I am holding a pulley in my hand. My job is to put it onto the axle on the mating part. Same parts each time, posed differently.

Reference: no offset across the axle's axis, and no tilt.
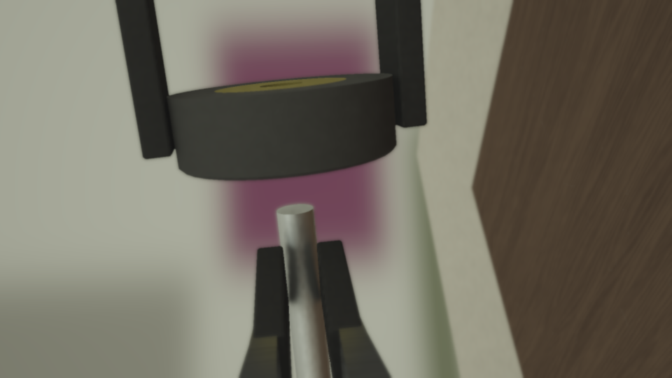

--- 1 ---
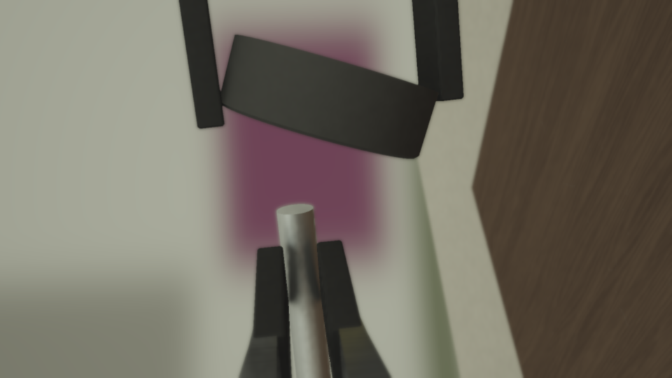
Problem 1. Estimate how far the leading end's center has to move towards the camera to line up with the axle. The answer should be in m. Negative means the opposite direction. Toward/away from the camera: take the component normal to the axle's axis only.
0.0082
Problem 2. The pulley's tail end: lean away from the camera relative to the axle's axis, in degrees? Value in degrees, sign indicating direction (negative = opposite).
3
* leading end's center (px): (319, 130)
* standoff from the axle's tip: 0.0173 m

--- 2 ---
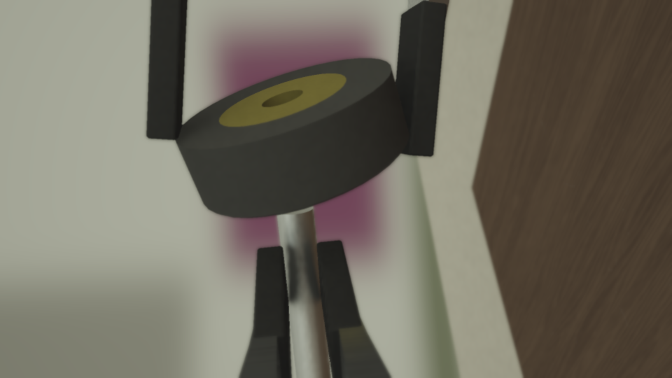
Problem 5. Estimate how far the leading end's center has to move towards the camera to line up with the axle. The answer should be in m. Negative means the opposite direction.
0.0003
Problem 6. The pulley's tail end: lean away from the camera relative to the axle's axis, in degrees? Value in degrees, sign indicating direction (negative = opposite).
-10
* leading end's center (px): (305, 162)
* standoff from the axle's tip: 0.0109 m

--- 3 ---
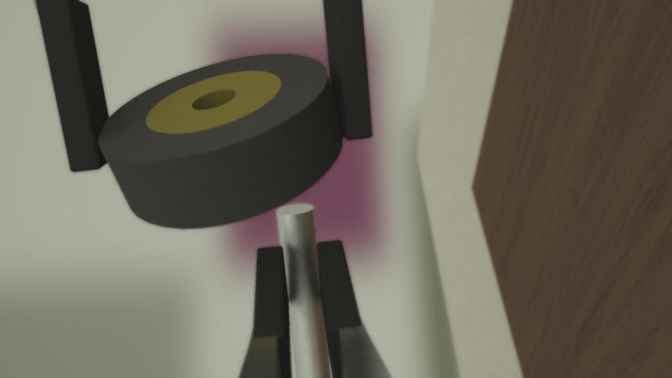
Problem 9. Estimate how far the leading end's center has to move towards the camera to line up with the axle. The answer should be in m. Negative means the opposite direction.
-0.0006
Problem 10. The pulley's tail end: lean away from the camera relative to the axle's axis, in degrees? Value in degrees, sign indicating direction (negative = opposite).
-17
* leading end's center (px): (236, 163)
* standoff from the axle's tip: 0.0127 m

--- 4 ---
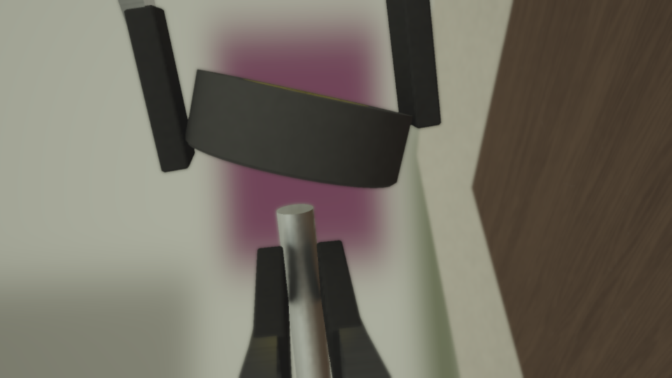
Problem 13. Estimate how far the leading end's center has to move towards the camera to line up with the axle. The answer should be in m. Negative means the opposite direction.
0.0015
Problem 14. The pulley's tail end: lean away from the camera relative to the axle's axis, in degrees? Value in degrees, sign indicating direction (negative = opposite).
3
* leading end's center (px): (292, 160)
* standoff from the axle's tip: 0.0115 m
